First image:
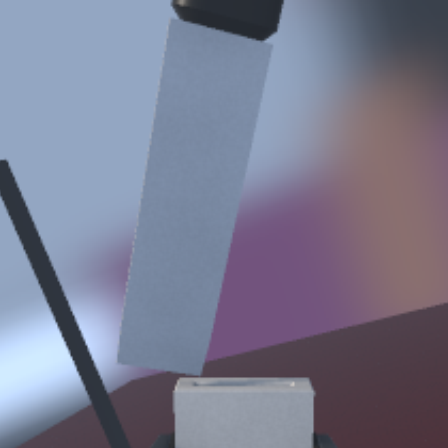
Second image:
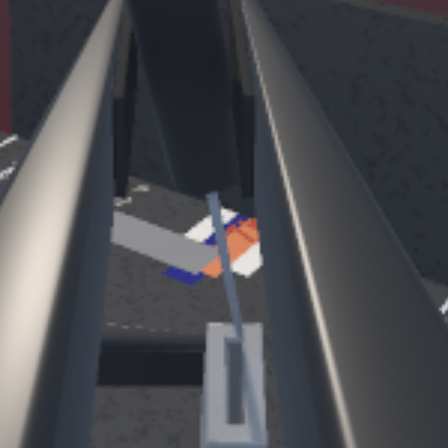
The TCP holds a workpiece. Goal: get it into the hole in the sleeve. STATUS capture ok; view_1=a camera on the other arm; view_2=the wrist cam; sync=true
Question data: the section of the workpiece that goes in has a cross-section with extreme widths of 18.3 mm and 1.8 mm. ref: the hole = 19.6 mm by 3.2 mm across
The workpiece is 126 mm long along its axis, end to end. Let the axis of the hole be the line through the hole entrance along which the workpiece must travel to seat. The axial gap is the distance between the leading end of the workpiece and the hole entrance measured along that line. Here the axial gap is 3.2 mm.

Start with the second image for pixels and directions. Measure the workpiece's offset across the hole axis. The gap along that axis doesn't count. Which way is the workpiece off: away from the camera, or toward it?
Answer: away

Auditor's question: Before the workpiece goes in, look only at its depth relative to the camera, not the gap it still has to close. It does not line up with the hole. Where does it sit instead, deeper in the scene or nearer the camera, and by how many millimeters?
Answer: Deeper in the scene, 18 mm

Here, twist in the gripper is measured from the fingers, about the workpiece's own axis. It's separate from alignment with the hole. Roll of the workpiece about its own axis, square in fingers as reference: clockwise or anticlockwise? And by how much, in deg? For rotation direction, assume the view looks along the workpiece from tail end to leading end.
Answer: anticlockwise, 9 deg

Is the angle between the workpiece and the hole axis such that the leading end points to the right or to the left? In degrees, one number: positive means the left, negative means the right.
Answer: -7

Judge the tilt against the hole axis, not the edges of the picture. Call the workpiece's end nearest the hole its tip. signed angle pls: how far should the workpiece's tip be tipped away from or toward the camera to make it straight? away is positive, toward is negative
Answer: -14°

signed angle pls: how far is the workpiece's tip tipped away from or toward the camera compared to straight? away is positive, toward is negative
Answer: +14°

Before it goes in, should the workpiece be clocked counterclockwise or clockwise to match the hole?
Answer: clockwise
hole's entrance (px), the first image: (244, 383)
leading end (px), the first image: (159, 369)
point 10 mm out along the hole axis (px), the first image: (244, 335)
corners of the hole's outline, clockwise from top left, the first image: (197, 382), (290, 382), (291, 385), (196, 385)
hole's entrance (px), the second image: (236, 380)
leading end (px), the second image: (232, 300)
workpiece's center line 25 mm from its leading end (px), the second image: (222, 250)
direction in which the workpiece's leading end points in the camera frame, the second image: [0.11, 0.61, 0.78]
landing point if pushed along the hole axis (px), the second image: (231, 309)
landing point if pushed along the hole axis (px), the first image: (159, 384)

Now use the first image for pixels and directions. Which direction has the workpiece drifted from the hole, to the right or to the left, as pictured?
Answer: It has drifted to the left.

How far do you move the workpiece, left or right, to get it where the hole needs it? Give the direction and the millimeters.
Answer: 18 mm right
